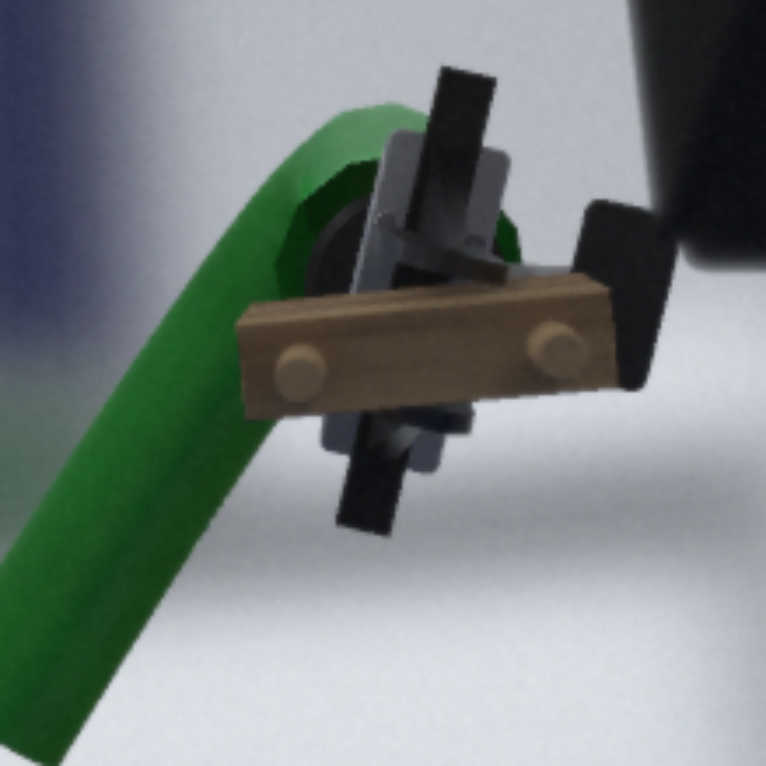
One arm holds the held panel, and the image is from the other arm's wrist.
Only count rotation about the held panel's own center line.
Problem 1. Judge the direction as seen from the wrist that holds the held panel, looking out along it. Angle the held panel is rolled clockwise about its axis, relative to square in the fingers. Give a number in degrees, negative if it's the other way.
18
